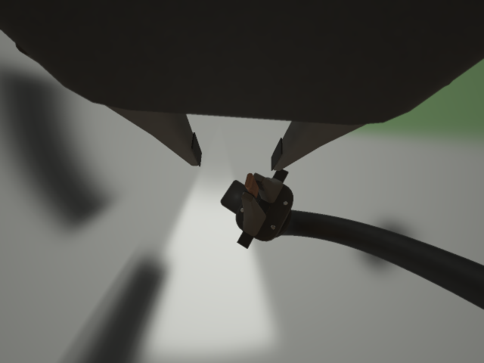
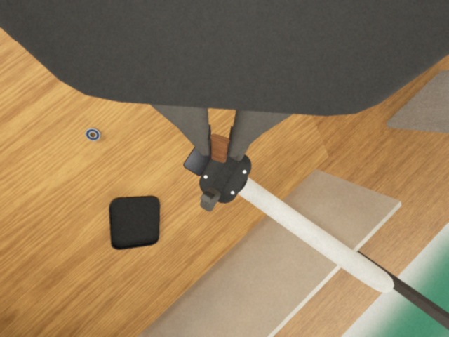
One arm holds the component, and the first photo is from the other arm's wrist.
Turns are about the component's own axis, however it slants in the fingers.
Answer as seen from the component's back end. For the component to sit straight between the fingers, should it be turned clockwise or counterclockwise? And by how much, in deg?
Counterclockwise, 15 degrees
